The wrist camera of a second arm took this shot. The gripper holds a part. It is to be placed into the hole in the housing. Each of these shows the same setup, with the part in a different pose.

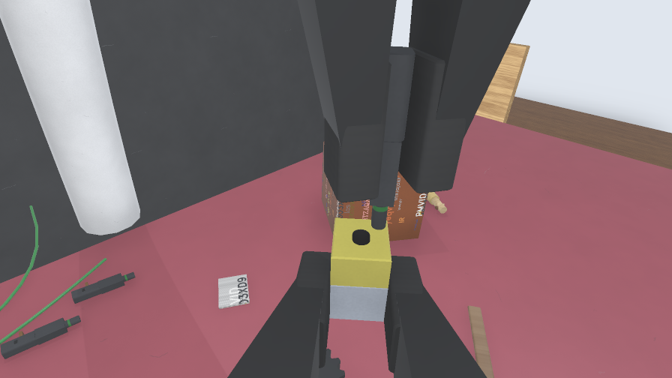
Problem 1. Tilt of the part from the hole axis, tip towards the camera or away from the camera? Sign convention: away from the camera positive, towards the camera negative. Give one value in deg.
0

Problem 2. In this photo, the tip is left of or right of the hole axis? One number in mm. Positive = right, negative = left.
4

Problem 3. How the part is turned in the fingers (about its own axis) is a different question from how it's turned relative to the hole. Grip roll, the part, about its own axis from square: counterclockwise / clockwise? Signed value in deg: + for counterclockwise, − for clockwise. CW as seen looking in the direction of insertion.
-19

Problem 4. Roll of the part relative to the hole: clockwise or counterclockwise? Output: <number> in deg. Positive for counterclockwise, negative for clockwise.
-2

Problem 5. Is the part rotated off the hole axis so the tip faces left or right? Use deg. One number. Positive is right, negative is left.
0
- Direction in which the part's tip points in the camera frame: [-0.02, 0.86, 0.52]

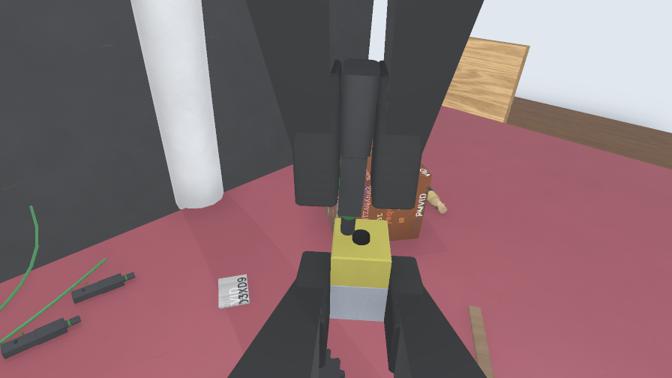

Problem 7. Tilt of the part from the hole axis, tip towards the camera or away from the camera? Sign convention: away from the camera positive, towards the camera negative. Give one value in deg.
7

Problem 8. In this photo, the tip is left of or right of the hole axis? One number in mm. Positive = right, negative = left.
-4

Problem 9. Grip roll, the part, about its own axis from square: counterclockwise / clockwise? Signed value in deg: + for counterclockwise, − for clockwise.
0

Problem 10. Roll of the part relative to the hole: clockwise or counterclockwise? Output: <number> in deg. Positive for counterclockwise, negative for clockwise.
0

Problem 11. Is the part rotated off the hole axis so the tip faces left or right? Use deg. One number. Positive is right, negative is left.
-2
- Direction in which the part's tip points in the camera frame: [-0.04, 0.79, 0.61]

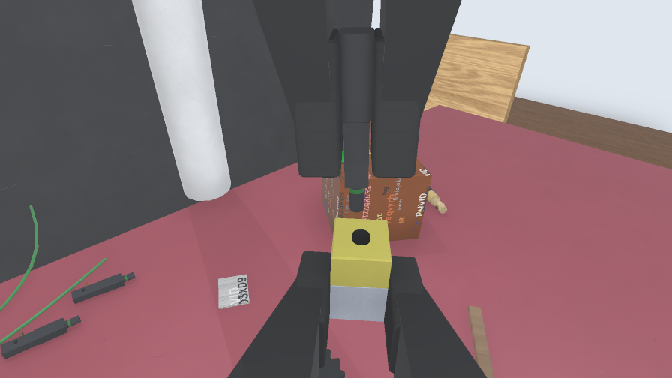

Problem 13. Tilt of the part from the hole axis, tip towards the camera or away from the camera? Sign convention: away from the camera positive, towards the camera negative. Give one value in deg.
1

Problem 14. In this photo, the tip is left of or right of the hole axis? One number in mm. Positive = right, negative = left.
-2

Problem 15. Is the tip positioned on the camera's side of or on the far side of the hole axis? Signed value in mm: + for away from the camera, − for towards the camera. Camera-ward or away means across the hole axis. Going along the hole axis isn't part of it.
2

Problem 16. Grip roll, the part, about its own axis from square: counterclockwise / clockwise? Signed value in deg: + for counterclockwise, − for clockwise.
0

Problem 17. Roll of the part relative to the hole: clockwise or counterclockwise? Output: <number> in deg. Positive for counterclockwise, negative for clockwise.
0

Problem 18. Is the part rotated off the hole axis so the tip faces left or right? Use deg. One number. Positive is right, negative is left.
3
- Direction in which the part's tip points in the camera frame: [0.03, 0.85, 0.53]

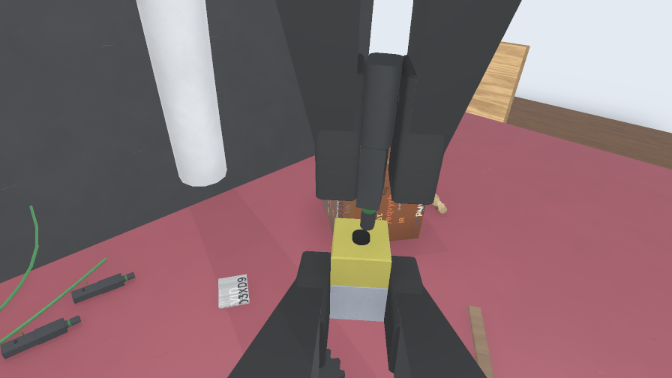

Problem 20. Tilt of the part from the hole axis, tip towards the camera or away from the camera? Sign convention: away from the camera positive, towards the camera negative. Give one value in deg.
3

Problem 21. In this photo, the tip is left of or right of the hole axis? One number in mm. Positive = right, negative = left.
2

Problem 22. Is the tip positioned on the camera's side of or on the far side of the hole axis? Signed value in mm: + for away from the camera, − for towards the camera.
2

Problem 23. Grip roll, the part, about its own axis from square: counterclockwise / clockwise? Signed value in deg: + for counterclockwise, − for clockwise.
-10

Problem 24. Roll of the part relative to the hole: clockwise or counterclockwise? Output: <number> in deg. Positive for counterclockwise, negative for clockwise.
-10

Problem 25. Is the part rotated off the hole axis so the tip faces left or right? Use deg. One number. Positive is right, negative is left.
-1
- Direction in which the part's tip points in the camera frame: [-0.03, 0.82, 0.57]

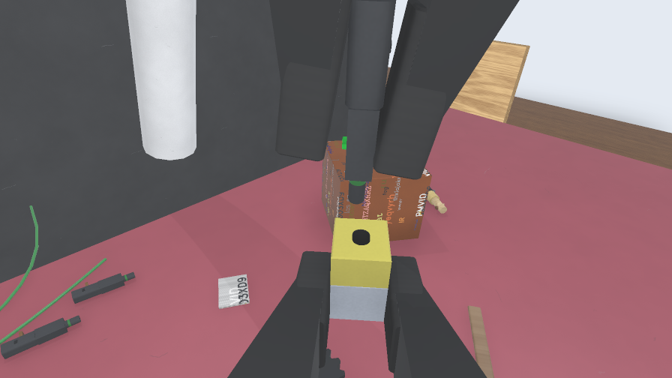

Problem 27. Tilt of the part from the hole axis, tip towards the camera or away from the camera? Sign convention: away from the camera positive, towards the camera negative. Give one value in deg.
10

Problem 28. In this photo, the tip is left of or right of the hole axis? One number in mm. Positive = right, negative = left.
-2

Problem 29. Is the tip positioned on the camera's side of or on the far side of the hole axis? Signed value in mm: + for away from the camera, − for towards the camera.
-5

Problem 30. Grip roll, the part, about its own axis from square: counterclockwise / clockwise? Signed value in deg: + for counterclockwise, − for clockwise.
1

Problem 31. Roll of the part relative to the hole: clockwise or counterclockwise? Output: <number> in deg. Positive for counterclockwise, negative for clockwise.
-1

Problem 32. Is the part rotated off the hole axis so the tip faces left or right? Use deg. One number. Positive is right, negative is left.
-1
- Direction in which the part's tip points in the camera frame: [-0.02, 0.76, 0.65]

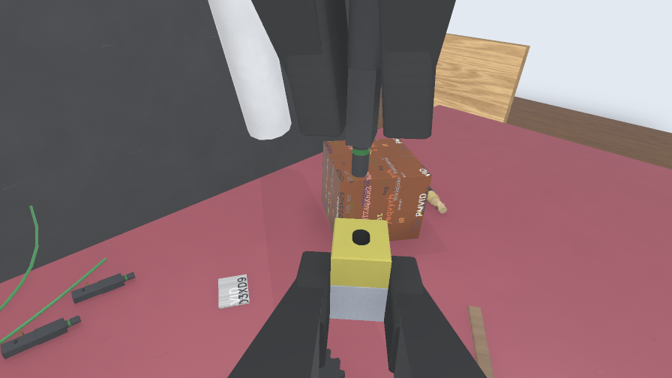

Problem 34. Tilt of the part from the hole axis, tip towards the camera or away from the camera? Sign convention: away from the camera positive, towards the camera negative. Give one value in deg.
-1

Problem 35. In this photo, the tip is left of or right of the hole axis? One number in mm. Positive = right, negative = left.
-2

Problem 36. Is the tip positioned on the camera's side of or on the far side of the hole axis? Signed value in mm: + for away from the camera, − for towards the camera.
1

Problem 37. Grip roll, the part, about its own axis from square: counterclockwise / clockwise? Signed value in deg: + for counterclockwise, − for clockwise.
1

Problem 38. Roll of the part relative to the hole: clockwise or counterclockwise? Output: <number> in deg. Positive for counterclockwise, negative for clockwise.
-11

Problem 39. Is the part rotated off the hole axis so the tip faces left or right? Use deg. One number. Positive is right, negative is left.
0
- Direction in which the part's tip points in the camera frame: [-0.02, 0.86, 0.50]

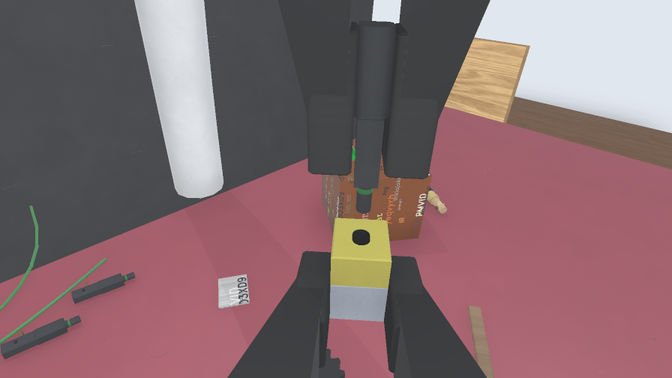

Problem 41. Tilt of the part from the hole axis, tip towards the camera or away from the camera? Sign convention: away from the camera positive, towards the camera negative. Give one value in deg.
0

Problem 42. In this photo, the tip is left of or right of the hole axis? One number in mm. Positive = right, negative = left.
0

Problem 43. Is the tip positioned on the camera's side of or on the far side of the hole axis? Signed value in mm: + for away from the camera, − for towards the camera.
0

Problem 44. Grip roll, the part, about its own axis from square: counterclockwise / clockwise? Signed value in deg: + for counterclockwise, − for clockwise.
0

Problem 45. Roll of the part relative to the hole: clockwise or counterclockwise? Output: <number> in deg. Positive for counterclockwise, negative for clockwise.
0

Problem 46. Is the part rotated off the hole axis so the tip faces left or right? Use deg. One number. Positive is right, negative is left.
0
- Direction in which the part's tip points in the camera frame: [-0.02, 0.86, 0.52]
